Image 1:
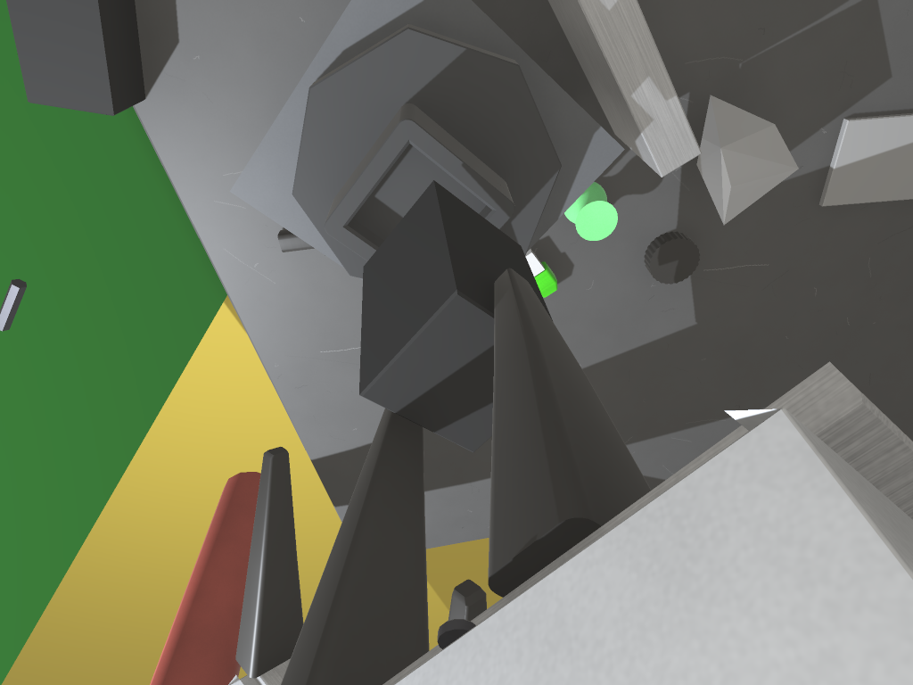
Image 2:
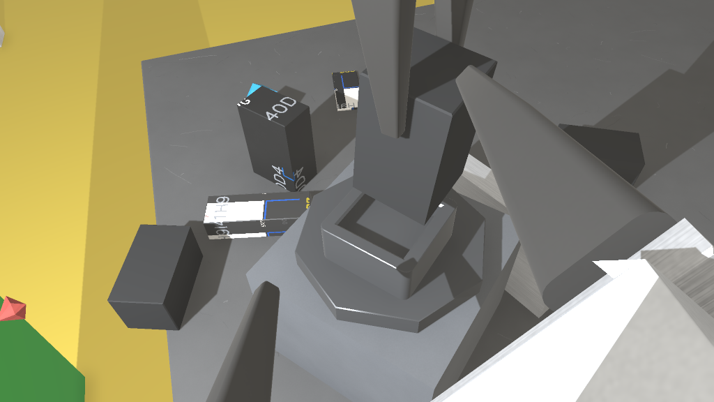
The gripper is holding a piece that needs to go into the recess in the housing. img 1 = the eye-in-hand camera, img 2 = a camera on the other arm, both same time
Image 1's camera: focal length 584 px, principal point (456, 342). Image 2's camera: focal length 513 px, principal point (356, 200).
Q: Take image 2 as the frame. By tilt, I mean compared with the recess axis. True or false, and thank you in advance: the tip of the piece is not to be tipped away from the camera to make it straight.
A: True
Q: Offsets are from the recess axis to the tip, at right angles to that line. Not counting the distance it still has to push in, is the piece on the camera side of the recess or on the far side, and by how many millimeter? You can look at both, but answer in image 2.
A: On the camera side, 1.1 mm.
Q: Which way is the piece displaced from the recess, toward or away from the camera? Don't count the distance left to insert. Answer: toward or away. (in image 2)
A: toward
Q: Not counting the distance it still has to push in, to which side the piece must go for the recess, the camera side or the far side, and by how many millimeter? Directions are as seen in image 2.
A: To the far side, 1.1 mm.
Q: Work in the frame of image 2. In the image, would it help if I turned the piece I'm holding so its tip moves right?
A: Yes
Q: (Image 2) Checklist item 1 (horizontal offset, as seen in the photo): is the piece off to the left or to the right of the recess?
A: Right
